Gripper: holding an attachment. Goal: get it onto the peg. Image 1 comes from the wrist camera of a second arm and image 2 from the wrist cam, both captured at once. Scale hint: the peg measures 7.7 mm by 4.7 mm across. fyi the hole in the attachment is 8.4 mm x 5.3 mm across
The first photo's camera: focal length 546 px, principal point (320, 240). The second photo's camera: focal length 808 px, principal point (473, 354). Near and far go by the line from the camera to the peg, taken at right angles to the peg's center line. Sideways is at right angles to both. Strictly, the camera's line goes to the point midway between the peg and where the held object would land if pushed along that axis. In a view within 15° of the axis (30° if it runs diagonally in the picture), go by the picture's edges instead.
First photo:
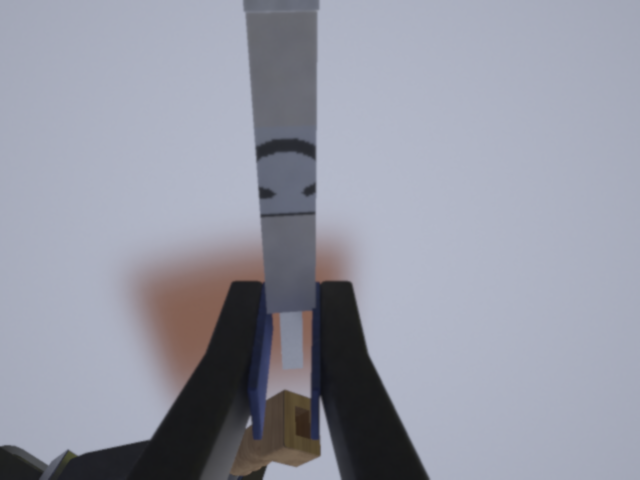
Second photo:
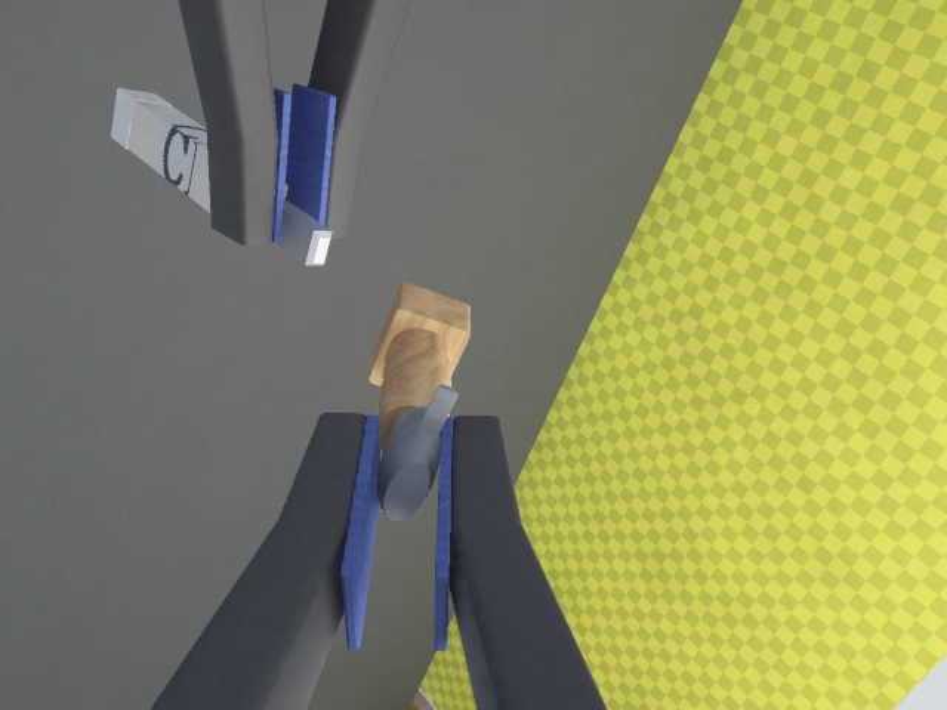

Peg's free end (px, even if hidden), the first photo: (291, 358)
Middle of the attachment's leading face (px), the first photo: (302, 422)
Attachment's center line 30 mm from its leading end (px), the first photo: (239, 454)
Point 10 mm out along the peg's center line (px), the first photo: (292, 384)
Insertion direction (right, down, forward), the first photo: [0.01, -0.78, -0.63]
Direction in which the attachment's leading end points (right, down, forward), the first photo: [0.67, -0.51, -0.54]
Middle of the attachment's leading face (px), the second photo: (421, 328)
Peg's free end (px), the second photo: (321, 250)
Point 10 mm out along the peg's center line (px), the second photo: (349, 270)
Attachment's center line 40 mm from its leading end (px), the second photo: (408, 471)
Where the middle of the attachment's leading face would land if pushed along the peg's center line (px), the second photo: (328, 261)
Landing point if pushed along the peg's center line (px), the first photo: (301, 350)
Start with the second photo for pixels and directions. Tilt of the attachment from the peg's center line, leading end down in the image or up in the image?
Up
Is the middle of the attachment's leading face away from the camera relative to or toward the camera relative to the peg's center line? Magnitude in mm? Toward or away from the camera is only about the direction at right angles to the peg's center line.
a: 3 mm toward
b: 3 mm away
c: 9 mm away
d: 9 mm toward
b
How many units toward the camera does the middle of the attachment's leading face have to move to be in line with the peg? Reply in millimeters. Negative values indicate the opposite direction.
3
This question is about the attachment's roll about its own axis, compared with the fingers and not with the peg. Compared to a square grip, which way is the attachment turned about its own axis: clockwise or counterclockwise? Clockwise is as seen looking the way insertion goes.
Clockwise
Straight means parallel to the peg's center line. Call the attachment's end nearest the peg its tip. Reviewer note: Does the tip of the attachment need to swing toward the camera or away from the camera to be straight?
The tip needs to swing 34° toward the camera.
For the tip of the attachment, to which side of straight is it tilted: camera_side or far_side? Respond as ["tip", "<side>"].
["tip", "far_side"]
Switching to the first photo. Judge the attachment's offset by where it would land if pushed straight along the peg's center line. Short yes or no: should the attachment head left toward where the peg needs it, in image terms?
Yes
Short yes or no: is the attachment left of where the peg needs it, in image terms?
No
